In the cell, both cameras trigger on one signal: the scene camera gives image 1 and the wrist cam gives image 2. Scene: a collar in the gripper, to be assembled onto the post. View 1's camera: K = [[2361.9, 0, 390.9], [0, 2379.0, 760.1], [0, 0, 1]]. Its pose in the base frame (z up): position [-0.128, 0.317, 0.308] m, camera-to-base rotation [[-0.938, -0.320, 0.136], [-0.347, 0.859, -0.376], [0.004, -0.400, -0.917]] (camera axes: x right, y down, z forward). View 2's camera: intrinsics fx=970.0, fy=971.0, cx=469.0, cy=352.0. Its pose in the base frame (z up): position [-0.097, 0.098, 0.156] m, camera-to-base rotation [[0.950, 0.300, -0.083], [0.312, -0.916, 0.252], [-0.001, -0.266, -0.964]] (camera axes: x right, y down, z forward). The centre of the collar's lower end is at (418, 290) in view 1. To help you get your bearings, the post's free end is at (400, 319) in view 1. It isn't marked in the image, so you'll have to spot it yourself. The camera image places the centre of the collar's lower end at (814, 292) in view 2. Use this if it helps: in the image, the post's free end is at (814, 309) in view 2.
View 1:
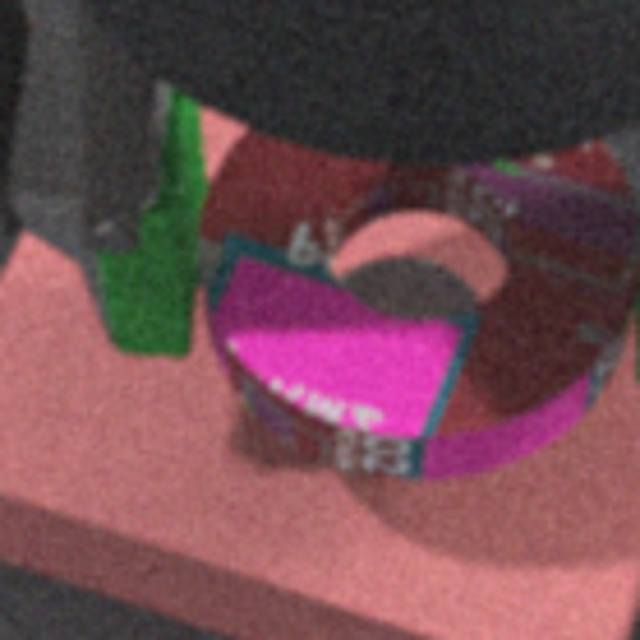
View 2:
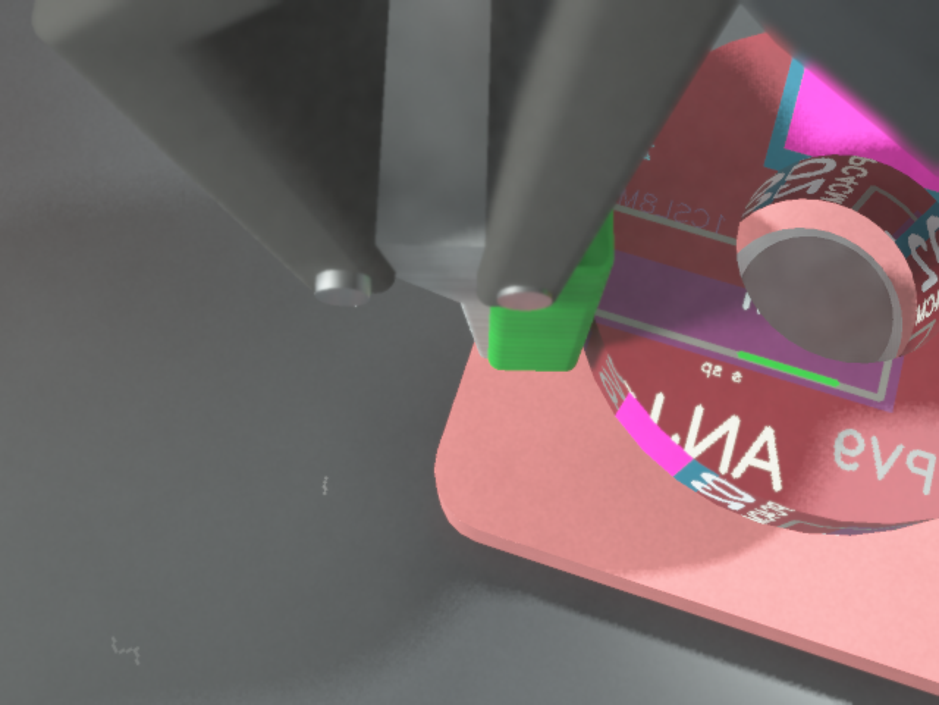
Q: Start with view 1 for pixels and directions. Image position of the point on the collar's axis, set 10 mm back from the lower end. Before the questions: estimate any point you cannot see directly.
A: (420, 246)

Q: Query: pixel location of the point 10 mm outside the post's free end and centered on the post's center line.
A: (401, 275)

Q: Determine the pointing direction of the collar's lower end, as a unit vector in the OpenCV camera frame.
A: [-0.01, 0.38, 0.93]

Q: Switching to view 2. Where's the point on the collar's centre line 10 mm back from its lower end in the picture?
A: (845, 259)

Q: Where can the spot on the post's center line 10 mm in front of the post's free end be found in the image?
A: (844, 282)

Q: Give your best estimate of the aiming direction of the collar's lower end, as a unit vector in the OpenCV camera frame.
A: [0.01, 0.29, 0.96]

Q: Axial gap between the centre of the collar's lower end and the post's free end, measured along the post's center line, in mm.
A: 6.7 mm

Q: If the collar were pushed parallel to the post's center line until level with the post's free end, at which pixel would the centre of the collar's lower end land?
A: (795, 309)

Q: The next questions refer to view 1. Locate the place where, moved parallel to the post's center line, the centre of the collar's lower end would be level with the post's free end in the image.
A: (417, 319)

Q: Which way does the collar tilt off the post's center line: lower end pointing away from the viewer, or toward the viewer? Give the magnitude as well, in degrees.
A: away, 1.4°

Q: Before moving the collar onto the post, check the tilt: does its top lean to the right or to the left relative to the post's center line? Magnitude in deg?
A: right, 0.3°
